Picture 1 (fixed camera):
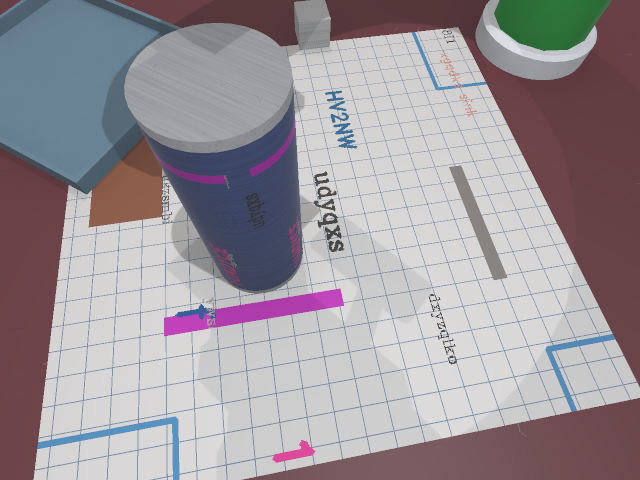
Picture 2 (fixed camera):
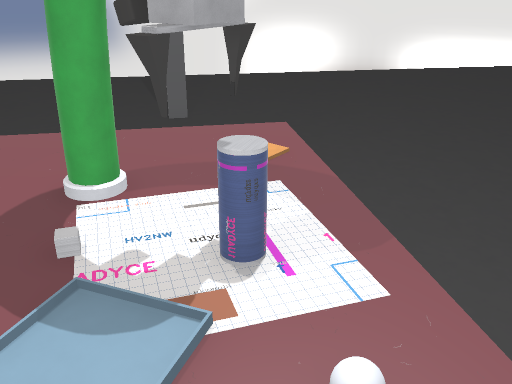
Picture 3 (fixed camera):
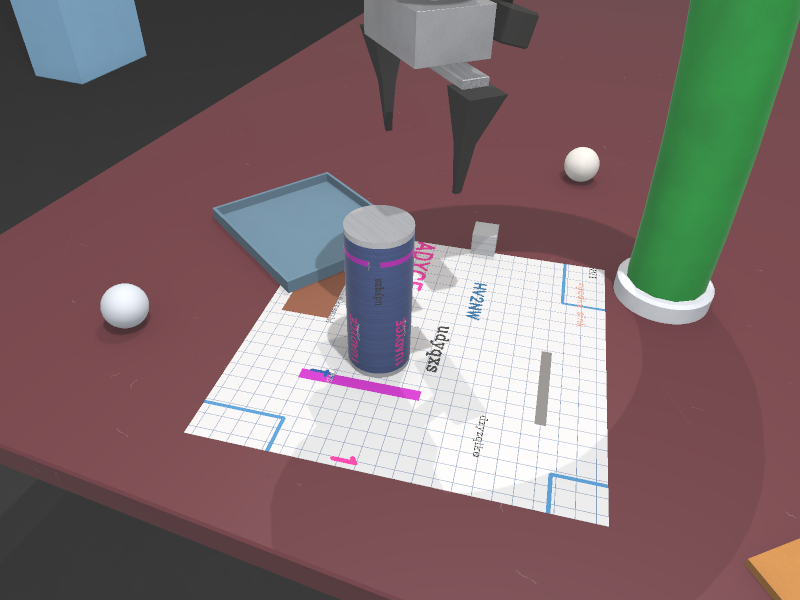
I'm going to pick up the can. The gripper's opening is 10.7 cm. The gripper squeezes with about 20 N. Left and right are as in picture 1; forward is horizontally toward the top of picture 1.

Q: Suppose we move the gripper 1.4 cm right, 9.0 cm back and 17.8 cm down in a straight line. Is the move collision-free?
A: No
